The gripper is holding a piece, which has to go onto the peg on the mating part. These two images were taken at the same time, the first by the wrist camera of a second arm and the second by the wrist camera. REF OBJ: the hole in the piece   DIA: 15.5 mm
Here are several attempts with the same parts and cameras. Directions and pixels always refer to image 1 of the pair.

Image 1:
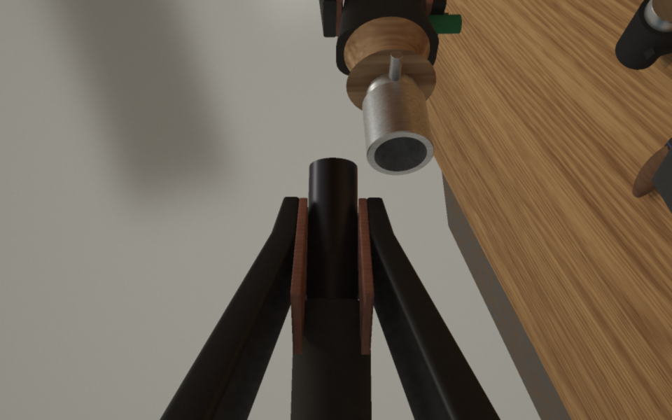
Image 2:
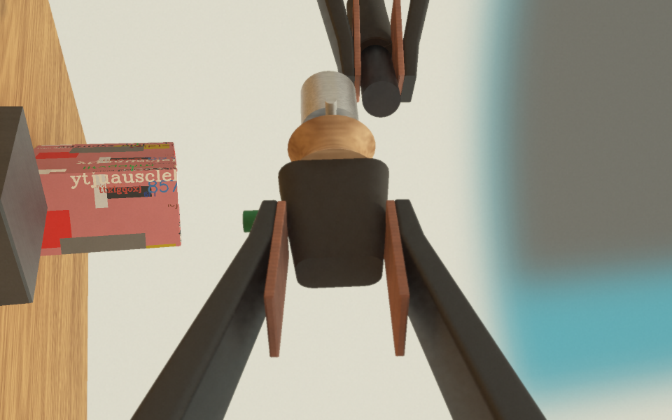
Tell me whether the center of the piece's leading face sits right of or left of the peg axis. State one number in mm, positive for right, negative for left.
19.8
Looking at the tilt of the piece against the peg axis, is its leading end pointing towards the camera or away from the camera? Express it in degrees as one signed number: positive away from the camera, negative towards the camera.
-15
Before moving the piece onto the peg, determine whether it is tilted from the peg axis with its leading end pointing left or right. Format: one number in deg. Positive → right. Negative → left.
3
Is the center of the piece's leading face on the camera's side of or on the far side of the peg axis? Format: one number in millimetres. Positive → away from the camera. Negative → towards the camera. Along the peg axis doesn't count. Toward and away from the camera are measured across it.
-2.5
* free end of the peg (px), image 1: (333, 167)

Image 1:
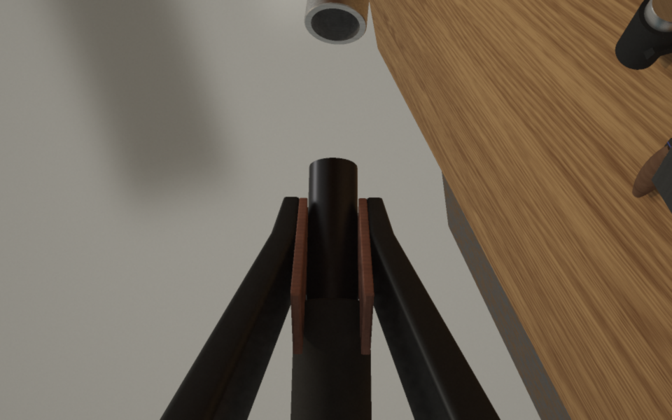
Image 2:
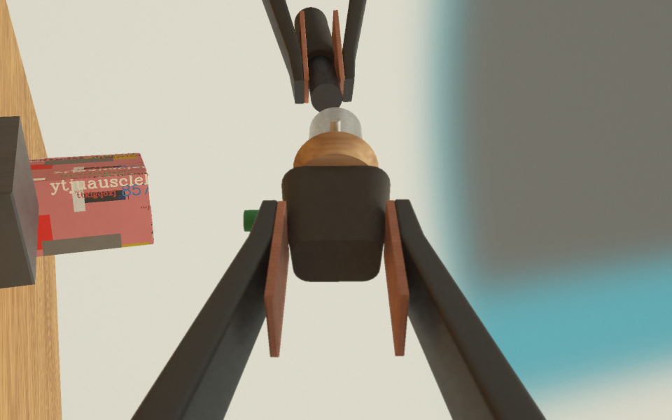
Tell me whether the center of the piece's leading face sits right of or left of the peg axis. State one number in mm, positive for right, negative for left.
0.2
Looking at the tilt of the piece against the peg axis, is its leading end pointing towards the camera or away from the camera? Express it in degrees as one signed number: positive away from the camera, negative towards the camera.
-2
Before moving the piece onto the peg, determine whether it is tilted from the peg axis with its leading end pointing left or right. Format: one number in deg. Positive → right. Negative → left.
-5
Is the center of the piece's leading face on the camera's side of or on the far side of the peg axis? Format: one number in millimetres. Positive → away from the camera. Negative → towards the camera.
-5.2
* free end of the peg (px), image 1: (333, 167)

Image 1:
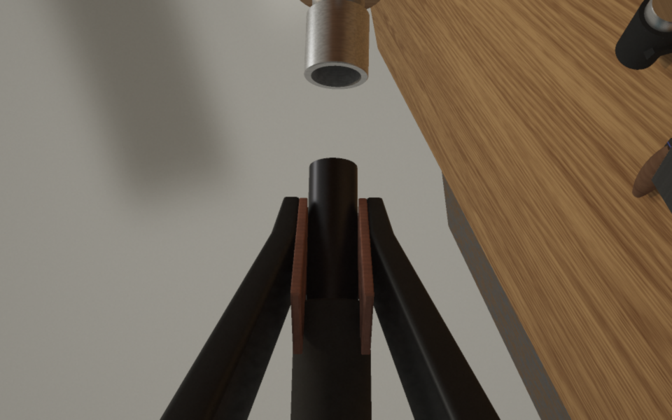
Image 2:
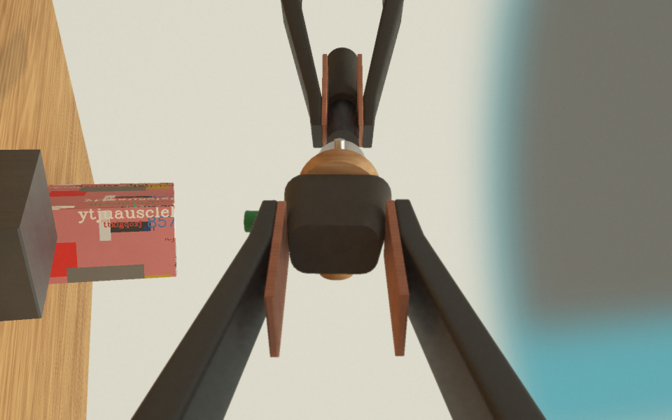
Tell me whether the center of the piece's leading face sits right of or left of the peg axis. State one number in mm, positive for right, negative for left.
0.6
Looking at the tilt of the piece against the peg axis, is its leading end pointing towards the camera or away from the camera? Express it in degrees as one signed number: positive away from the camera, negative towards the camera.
8
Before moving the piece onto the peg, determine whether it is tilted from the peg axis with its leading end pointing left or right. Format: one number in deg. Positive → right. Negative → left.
-1
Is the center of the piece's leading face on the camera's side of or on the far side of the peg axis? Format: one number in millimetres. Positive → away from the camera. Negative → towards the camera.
-4.1
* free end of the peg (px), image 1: (333, 167)

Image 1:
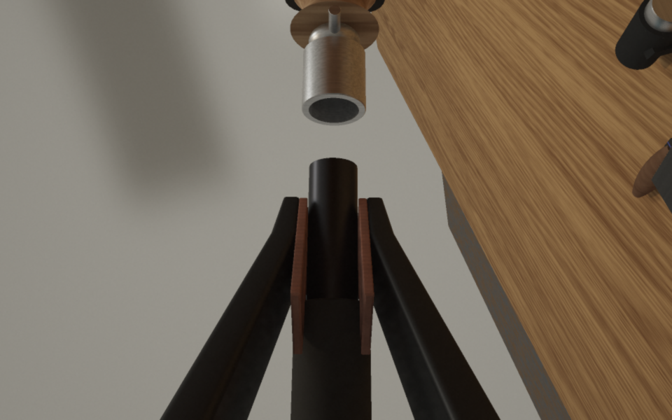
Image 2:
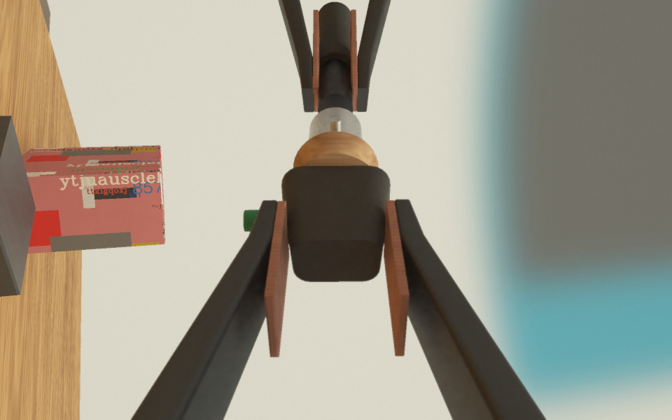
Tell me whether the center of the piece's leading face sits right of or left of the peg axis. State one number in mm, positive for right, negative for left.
0.0
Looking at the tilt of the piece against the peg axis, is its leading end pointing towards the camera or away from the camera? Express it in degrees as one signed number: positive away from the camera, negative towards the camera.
0
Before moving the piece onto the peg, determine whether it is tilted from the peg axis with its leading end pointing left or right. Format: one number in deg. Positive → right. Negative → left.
0
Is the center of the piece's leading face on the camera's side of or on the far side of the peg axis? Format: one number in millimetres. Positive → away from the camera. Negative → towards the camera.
0.0
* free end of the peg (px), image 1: (333, 167)
